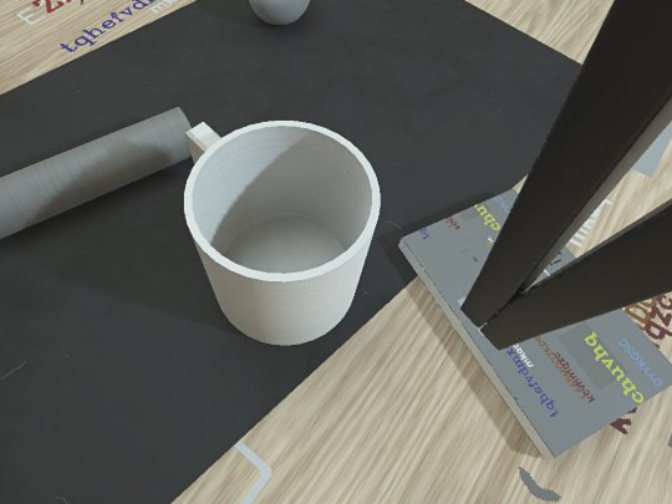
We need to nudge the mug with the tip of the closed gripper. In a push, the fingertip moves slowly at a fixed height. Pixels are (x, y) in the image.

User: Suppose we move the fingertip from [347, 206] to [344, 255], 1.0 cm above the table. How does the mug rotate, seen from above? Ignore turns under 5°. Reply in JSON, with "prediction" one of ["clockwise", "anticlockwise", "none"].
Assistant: {"prediction": "clockwise"}
